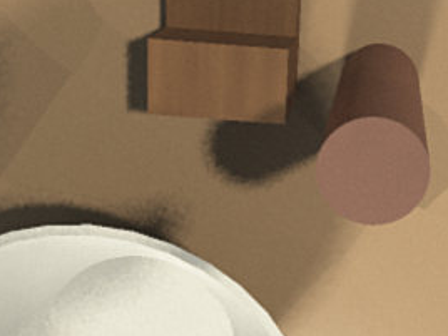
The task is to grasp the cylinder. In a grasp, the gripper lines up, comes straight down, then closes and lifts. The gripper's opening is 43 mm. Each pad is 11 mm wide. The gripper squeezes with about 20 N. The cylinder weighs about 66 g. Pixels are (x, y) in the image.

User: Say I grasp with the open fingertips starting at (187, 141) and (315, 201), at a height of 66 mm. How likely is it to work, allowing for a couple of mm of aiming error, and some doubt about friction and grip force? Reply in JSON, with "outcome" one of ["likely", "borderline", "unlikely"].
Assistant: {"outcome": "unlikely"}
